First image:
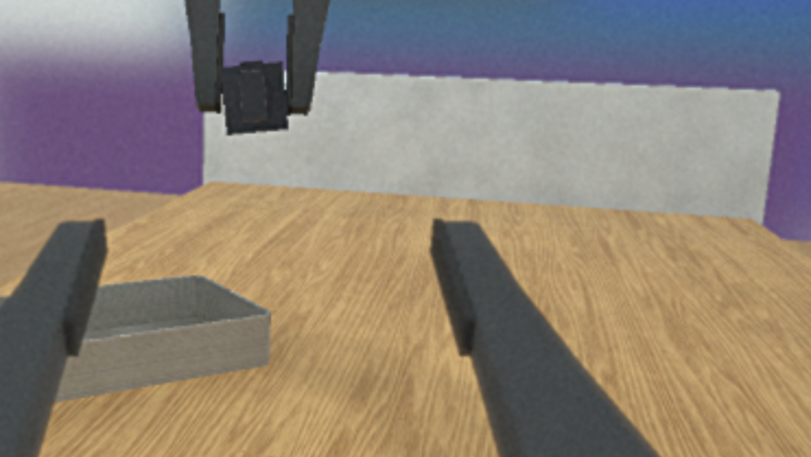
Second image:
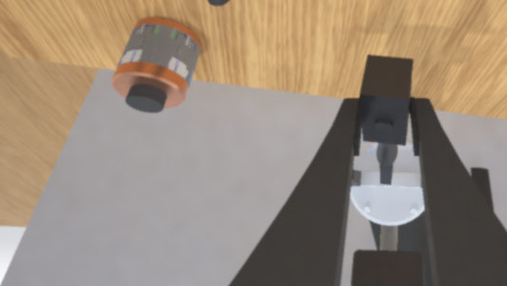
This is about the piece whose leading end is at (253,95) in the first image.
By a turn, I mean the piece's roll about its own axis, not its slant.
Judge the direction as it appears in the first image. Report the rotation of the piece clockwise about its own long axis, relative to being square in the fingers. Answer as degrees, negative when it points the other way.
-7
